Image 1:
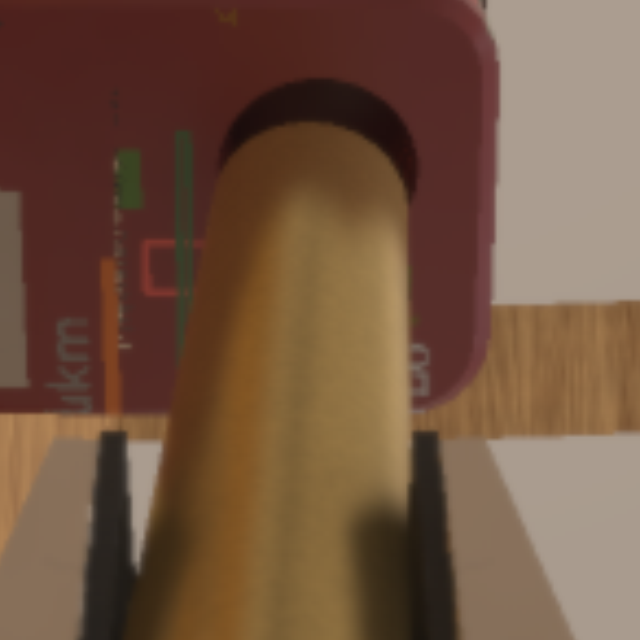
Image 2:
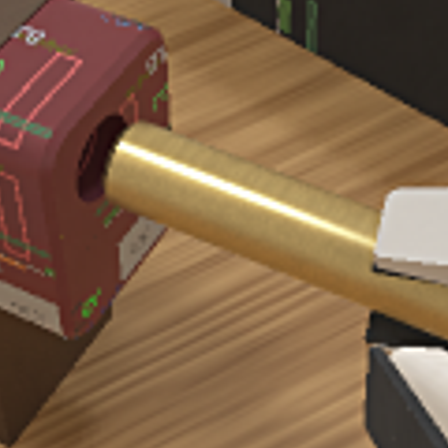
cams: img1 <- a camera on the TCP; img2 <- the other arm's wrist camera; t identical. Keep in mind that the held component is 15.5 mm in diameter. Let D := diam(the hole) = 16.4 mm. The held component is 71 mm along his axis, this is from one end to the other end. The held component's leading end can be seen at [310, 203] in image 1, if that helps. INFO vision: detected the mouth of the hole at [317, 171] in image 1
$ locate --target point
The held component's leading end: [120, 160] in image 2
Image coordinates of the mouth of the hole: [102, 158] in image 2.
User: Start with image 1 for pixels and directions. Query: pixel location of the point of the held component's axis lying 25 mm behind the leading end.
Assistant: [296, 353]

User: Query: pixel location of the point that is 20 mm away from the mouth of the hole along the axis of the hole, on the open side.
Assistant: [324, 272]

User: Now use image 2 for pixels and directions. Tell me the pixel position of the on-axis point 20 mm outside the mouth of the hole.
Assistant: [203, 197]

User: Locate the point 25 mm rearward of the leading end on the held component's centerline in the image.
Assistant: [251, 211]

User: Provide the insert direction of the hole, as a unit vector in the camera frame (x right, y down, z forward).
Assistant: [-0.86, -0.35, 0.38]

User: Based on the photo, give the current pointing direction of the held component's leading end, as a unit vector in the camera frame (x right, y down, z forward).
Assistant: [-0.88, -0.36, 0.32]

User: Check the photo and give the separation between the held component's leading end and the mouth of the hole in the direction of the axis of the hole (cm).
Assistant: 0.3

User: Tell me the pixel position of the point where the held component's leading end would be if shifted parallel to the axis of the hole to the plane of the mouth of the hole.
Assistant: [107, 155]

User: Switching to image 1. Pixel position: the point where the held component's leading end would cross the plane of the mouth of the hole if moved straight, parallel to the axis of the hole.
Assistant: [309, 190]

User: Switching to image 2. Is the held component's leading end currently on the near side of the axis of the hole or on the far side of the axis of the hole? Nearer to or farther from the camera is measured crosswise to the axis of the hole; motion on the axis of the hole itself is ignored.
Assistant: Far side

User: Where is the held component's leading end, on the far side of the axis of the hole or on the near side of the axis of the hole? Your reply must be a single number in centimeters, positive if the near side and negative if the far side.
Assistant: -0.2

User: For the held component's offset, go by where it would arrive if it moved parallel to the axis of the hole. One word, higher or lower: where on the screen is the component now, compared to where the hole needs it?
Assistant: higher

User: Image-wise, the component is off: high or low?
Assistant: High

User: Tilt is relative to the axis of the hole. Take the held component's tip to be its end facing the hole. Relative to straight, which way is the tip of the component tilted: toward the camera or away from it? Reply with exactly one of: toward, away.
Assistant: toward

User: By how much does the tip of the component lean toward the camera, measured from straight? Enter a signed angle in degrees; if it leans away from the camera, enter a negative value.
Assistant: 4°

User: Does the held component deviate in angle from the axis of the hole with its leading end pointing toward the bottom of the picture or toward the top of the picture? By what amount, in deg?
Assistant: 0 deg
